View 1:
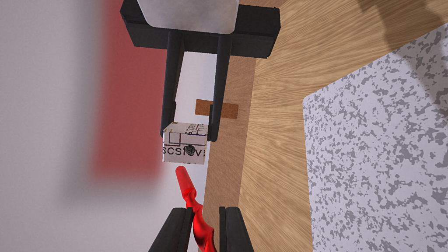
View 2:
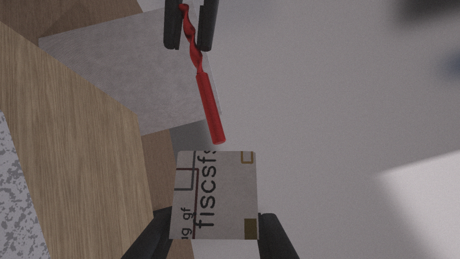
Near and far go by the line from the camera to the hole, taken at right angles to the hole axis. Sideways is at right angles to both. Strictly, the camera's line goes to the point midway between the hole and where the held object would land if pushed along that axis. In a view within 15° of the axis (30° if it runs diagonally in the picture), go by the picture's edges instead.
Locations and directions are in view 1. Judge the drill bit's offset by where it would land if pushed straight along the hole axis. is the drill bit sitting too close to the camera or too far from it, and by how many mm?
too far from the camera, 11 mm
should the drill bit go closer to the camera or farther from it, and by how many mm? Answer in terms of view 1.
closer to the camera, 11 mm
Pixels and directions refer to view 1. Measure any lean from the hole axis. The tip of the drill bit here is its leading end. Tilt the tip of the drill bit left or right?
Right
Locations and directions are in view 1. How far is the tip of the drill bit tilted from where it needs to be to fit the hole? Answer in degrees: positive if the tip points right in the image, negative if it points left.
-12°
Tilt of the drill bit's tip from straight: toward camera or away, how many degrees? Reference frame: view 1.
Away, 13°
